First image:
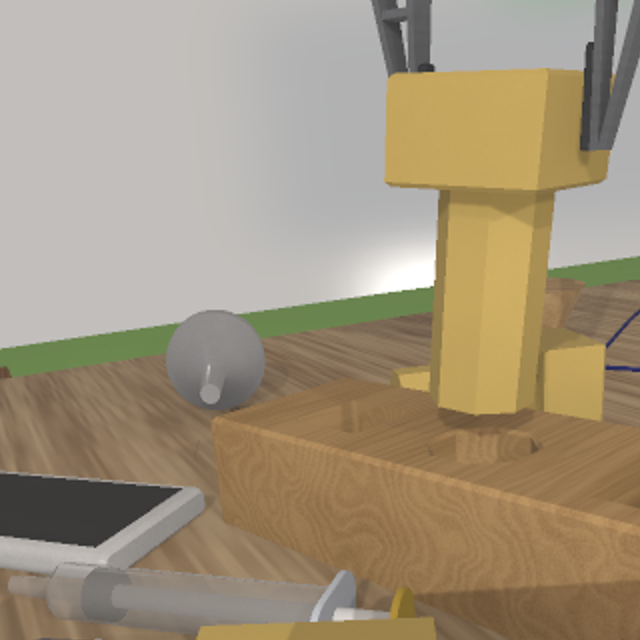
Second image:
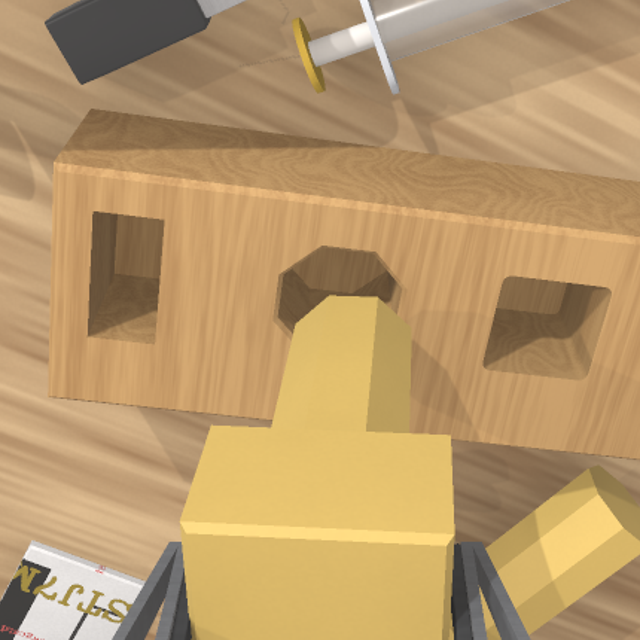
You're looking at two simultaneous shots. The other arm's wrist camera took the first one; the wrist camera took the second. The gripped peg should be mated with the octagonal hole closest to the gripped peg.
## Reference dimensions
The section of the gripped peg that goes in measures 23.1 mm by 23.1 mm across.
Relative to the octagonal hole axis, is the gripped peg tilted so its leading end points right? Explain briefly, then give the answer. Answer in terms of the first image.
Leading end at (480, 398)
50 mm back along its center line: (497, 176)
If it were straight, that would be at (478, 176)
The difference has a component of 18.7 px right
At about 4.69 px/mm, that's 18.7 / 4.69 = 4.0 mm
Its tail end leans asin(4.0 / 50) = 5° that way, so its leading end points left
=> no
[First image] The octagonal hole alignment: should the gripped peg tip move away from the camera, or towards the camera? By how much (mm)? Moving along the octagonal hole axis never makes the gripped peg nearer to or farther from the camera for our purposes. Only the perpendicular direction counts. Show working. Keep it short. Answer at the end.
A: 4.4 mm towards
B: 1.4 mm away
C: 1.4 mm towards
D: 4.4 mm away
The first image: leading end at (480, 398), octagonal hole at (483, 444)
The second image: leading end at (353, 346), octagonal hole at (339, 305)
Let g be the gap along the axis, d the offset away from the first image's camera, and s the offset to the right in the first image
s ≈ -0.6 mm
In the first image it looks 11.1 mm out along the axis: 0.95 g + 0.32 d = 11.1
In the second image it looks 8.3 mm out along the axis: 0.51 g + 0.76 d + 0.4 s = 8.3
Solving: g = 10.2 mm, d = 4.4 mm
=> A
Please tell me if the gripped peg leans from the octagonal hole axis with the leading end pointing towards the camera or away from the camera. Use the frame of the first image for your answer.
away
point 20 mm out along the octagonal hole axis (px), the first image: (482, 362)
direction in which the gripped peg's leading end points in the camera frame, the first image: [0.01, 0.91, 0.42]
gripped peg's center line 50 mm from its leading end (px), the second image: (331, 526)
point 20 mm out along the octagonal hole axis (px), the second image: (340, 359)
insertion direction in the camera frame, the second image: [-0.03, -0.41, 0.91]
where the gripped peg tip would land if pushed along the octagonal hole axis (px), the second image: (352, 319)
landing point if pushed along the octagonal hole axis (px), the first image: (480, 438)
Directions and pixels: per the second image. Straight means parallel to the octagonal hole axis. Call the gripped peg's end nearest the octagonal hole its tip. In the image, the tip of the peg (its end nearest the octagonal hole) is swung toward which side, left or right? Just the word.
right
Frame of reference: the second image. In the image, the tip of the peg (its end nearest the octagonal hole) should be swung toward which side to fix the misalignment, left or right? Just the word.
left
